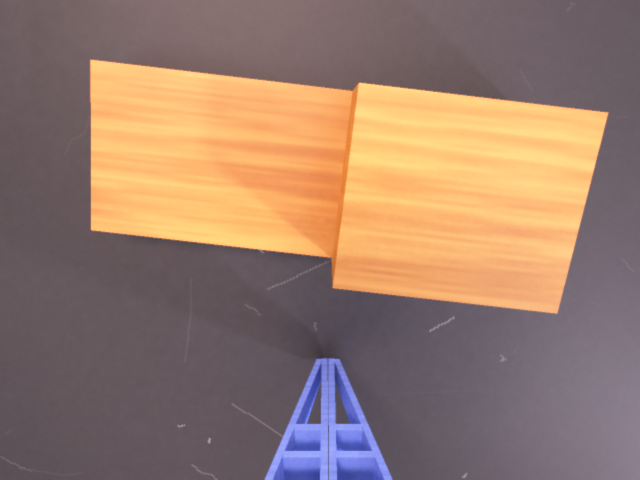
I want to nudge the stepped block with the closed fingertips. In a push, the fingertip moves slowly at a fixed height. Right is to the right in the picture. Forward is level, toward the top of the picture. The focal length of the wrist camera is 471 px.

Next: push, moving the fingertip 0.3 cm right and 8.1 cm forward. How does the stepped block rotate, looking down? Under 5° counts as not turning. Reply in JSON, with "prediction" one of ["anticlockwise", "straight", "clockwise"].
{"prediction": "clockwise"}

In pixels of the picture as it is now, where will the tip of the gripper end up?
(341, 72)

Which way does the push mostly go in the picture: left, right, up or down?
up

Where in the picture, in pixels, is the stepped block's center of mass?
(360, 179)

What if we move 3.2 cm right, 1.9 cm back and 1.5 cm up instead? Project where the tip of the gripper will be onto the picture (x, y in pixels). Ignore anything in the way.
(448, 461)
